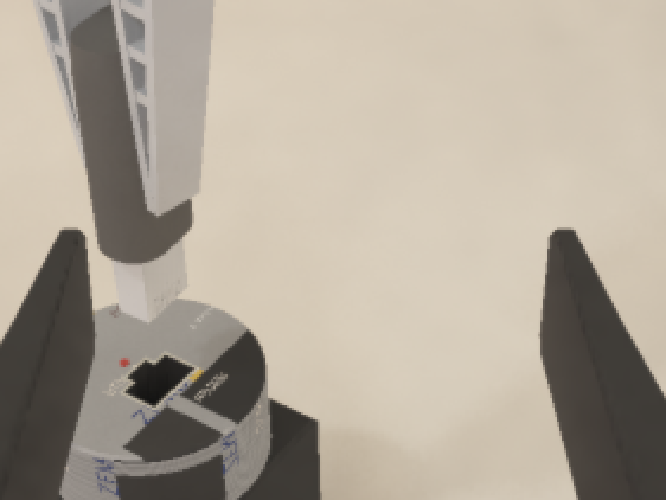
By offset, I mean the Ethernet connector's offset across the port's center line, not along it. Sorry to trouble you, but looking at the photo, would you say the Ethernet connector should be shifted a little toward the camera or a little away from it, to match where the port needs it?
toward
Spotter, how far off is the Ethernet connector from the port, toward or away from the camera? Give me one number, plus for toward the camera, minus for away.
-1.2 mm
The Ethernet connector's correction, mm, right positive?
-0.9 mm
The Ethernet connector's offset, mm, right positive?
0.9 mm
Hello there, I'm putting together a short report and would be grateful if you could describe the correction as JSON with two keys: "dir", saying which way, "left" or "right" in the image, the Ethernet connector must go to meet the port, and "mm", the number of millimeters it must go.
{"dir": "left", "mm": 0.9}
